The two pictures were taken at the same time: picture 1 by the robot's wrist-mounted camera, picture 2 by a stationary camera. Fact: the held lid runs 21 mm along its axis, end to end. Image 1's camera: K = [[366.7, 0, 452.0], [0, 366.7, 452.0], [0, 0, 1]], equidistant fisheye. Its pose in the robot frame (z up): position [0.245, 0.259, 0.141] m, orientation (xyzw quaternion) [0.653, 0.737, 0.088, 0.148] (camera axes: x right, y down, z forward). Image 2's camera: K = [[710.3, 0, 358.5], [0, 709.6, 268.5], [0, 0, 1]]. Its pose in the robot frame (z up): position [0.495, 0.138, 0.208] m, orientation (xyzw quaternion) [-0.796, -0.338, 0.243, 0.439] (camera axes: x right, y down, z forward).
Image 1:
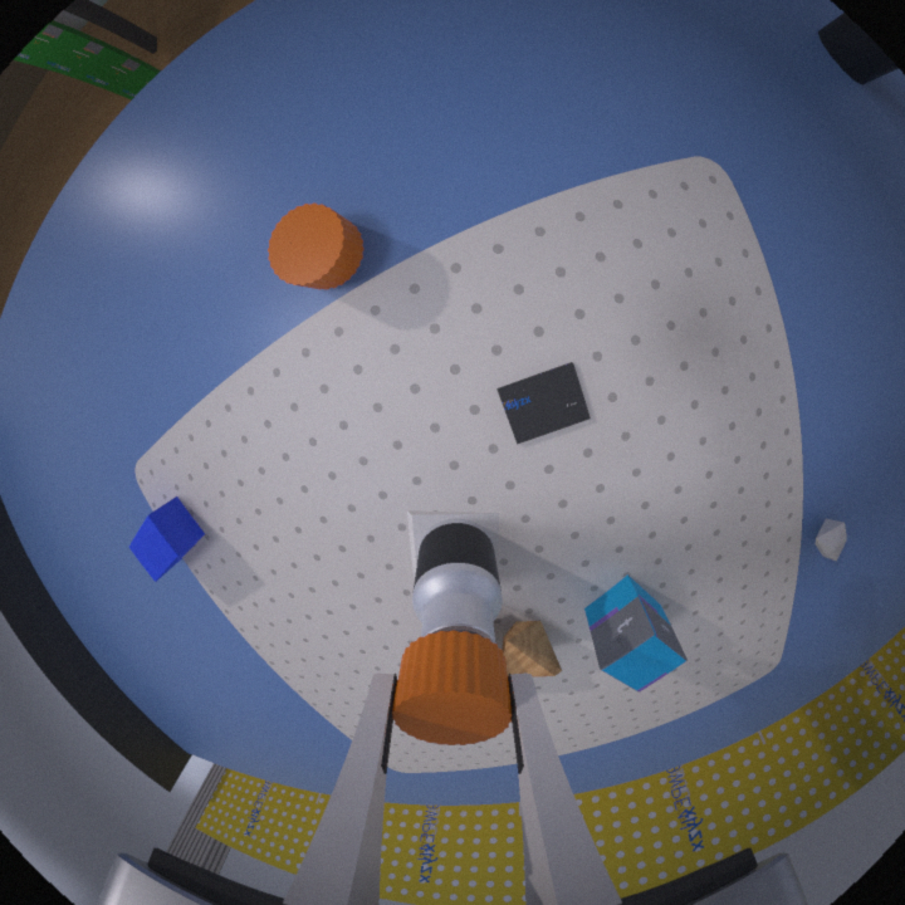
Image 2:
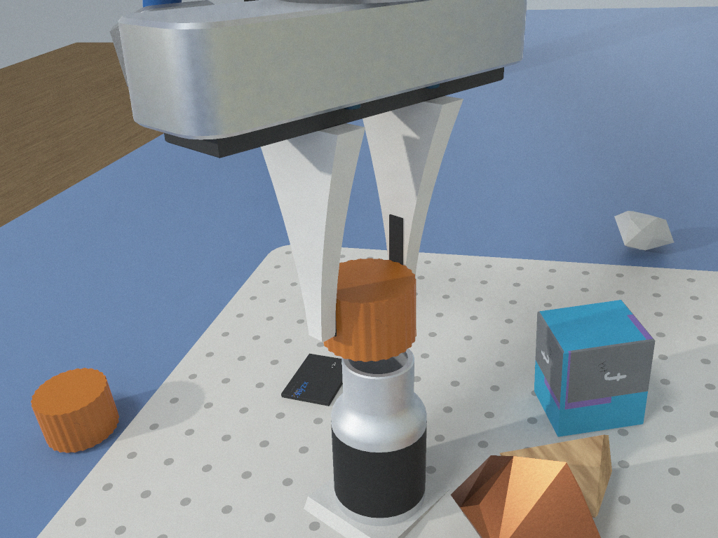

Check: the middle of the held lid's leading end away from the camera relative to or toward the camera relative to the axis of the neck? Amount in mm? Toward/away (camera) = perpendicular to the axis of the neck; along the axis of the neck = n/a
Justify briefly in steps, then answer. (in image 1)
Image 1: leading end at (453, 664), neck at (458, 649)
Image 2: leading end at (369, 335), neck at (378, 357)
Let g be the gap along the axis, d the offset away from image 1's camera, and s the offset to the right in image 1
s ≈ -1.5 mm
In image 1 it looks 4.7 mm out along the axis: 0.76 g + 0.65 d = 4.7
In image 2 it looks 7.5 mm out along the axis: 0.84 g - 0.36 d + 0.4 s = 7.5
Solving: g = 8.5 mm, d = -2.7 mm
Final answer: 2.7 mm toward
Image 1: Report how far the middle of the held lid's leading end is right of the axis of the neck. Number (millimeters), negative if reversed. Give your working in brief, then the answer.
Leading end at (453, 664), neck at (458, 649)
Gap along the axis ≈ 8.5 mm
Pushed straight on, it lands at (453, 644)
Its miss has a component of 4.4 px left
Scale that way ≈ 3.05 px/mm
Offset = 4.4 / 3.05 = 1.4 mm
Final answer: -1.4
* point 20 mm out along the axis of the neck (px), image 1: (458, 698)
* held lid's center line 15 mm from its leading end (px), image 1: (452, 703)
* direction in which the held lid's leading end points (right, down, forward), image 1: [0.03, -0.32, 0.95]
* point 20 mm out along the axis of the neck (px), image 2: (377, 306)
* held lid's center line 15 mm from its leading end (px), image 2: (367, 296)
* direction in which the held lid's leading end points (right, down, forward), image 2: [0.04, 0.89, 0.45]
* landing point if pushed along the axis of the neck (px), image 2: (369, 356)
